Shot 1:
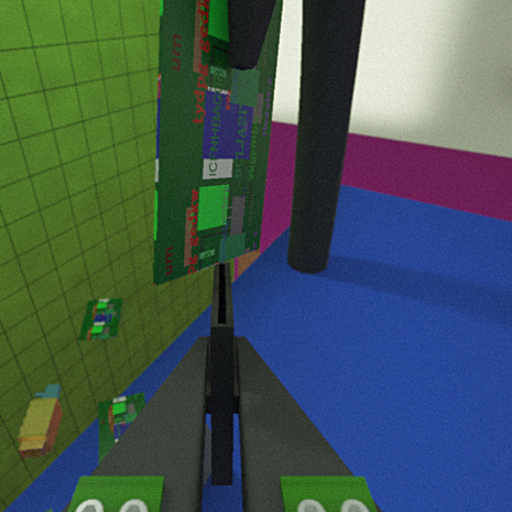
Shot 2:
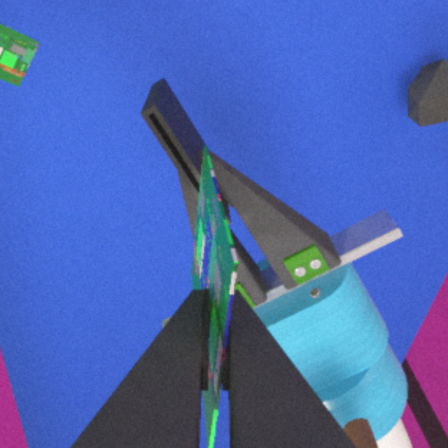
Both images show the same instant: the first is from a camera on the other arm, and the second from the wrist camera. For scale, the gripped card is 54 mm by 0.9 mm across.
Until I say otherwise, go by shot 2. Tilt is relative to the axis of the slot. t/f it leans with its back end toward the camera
true
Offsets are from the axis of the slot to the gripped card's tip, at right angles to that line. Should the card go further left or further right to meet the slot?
left
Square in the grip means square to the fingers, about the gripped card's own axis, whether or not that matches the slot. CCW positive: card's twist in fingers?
-6°
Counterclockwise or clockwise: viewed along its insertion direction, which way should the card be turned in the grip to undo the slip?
It should be turned counterclockwise in the grip.
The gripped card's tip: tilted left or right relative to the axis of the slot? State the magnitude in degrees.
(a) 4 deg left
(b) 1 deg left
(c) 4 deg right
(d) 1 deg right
a
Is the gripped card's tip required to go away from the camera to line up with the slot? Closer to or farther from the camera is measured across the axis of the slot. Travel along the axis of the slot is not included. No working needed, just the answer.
no
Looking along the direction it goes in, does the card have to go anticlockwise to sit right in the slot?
Yes
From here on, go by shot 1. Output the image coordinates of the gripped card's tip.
[215, 264]
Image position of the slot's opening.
[222, 288]
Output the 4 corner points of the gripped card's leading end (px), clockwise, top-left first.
[156, 284], [255, 249], [257, 250], [158, 285]
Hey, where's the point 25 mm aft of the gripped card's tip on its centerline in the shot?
[220, 187]
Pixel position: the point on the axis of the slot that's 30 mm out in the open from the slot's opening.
[222, 206]
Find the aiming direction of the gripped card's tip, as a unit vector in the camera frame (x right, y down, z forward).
[-0.07, 0.96, 0.25]
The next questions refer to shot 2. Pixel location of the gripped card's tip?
[198, 211]
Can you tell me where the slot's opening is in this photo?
[187, 171]
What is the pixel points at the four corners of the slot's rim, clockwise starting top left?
[147, 115], [153, 112], [224, 222], [219, 225]
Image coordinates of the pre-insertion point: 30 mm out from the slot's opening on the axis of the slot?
[186, 202]
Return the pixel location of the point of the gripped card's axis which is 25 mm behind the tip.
[202, 241]
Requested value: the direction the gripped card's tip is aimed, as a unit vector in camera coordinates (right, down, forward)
[-0.07, -0.32, 0.94]
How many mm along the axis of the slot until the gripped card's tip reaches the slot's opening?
13.0 mm
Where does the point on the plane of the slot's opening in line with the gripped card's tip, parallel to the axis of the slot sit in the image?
[198, 197]
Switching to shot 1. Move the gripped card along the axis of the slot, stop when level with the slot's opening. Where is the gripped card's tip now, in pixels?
[215, 302]
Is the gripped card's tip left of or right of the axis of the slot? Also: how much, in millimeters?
2.4 mm left
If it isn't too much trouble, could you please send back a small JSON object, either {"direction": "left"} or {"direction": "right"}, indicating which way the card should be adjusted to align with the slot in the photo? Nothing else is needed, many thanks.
{"direction": "right"}
